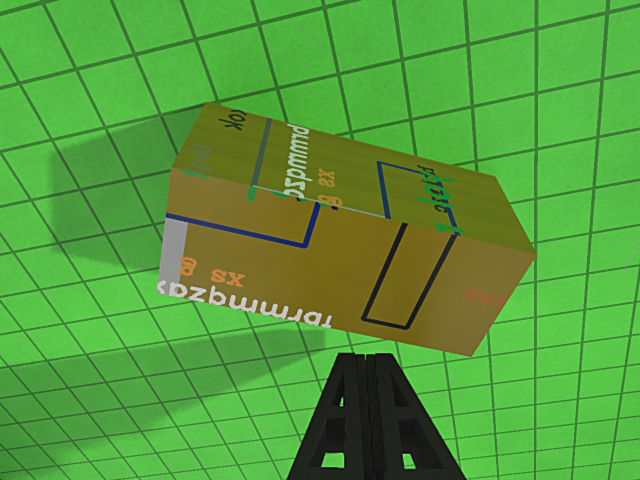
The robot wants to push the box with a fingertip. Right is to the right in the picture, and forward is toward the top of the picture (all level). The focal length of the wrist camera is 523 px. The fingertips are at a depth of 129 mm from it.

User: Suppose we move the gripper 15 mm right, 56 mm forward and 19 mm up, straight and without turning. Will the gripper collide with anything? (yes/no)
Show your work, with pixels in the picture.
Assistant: Path of the gripper's tip: (364, 363) to (484, 216)
Height above the table: 13 mm to 33 mm
After 18 mm, a finger hits the box at (440, 349).
Answer: yes

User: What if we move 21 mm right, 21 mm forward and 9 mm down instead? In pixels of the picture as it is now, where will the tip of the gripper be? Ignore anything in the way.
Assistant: (455, 275)
